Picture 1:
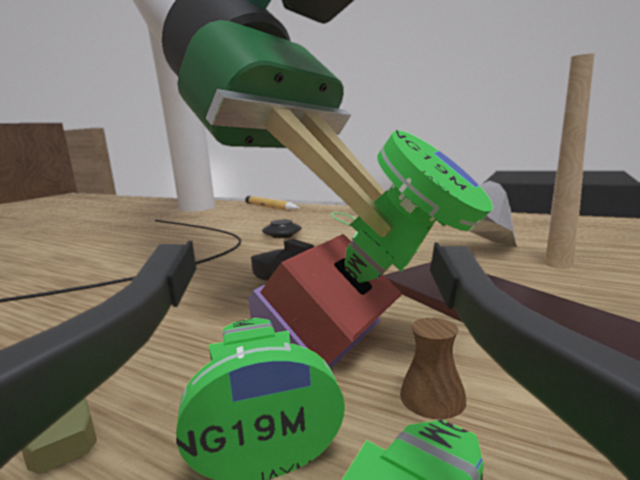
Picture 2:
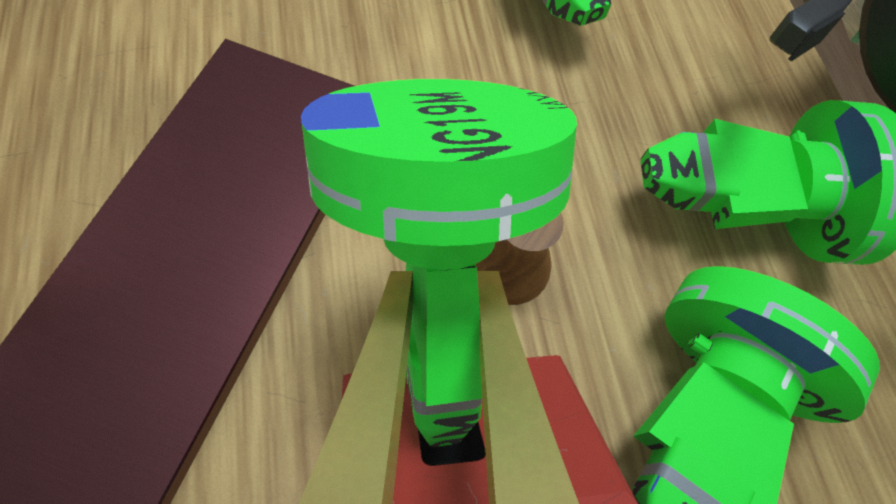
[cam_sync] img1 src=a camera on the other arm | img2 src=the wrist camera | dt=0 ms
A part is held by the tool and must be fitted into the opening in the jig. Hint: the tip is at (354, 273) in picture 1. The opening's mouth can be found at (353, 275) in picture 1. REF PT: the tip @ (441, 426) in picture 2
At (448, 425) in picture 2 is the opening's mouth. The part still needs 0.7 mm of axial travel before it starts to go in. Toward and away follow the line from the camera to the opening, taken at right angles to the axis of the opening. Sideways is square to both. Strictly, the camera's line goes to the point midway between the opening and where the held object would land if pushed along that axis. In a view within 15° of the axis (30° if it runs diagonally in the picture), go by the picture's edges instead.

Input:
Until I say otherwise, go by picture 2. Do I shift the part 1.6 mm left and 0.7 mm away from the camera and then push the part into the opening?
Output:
No. That move goes the wrong way. Tilt the part's tail end 2° away from the camera, pivoting on its tip. Turn it 3° clockwise, as seen from its tail end. Shift the part 1.6 mm right and 0.7 mm away from the camera. Then slide it straight in.
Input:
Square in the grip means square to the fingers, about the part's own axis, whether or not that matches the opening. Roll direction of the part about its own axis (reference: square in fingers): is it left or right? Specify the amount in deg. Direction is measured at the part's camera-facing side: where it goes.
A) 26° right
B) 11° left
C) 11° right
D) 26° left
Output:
C
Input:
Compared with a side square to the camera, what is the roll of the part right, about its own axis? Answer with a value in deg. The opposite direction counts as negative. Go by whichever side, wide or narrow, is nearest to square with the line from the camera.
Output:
9
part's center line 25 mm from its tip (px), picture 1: (383, 239)
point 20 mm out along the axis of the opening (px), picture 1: (376, 250)
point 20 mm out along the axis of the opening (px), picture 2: (447, 349)
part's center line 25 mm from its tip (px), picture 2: (439, 330)
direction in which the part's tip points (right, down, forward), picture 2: [0.00, 0.89, 0.46]
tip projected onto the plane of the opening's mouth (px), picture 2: (441, 428)
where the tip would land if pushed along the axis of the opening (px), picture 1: (354, 274)
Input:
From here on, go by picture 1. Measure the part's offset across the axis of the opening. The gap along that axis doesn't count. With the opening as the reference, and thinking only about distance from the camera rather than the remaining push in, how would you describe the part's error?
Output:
Further from the camera than the target
